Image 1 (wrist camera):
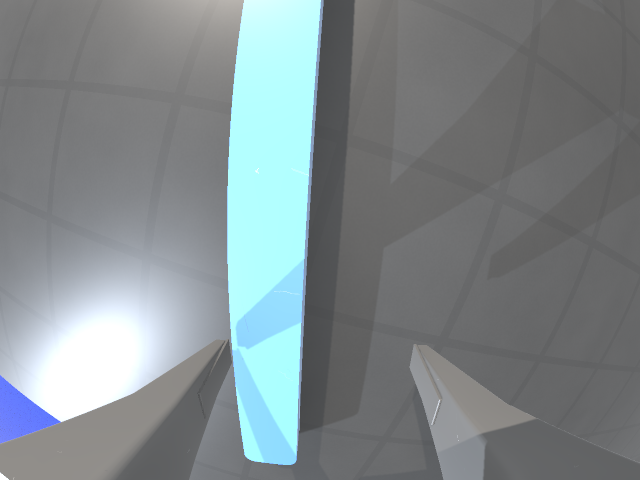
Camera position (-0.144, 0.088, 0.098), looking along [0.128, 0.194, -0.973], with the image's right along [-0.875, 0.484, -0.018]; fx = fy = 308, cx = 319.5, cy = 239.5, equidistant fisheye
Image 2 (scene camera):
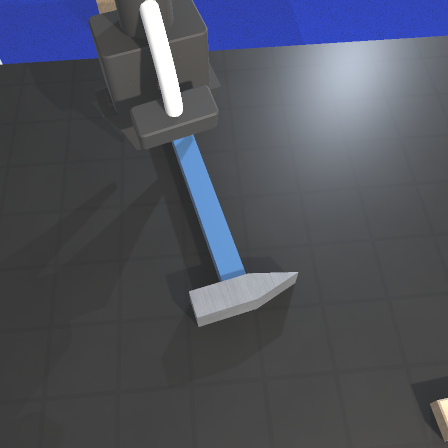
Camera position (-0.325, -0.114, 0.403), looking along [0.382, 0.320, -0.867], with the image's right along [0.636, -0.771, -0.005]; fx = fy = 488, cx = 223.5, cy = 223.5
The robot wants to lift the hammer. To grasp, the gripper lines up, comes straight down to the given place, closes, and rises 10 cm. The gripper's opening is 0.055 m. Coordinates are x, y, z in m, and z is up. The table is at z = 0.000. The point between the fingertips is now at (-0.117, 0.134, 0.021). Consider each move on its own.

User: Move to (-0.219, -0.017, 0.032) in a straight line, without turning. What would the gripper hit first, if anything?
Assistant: Nothing

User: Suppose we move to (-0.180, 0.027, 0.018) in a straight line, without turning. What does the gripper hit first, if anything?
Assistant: Nothing

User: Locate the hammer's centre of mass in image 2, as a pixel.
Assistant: (229, 278)

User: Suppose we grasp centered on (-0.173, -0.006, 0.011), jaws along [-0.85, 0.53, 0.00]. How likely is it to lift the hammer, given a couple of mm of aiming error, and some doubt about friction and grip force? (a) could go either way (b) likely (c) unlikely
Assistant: b

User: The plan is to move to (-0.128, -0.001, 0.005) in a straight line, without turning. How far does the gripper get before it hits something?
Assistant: About 0.073 m

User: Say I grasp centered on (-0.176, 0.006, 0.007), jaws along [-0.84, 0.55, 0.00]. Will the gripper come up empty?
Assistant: No

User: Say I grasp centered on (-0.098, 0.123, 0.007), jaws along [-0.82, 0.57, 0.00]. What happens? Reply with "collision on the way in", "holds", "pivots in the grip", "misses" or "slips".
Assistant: pivots in the grip

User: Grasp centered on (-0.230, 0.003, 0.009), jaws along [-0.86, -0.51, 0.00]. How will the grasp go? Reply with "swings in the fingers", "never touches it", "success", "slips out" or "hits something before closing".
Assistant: slips out

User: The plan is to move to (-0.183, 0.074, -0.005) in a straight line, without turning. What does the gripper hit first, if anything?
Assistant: The hammer

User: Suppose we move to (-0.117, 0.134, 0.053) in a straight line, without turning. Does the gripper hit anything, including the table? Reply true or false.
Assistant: false

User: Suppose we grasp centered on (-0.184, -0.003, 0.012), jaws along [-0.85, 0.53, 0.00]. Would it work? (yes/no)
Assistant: yes
